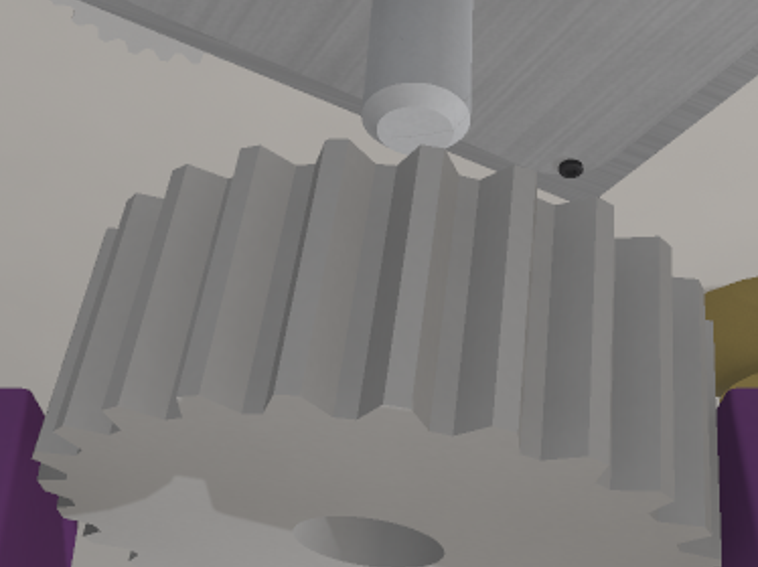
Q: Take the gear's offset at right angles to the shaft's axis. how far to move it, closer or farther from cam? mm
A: farther, 6 mm
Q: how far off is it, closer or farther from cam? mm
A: closer, 6 mm
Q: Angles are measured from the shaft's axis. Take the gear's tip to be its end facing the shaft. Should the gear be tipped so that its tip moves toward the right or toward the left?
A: Its tip should move toward the left.
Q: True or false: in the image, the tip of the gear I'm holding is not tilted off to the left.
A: True
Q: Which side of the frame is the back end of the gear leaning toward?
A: Left
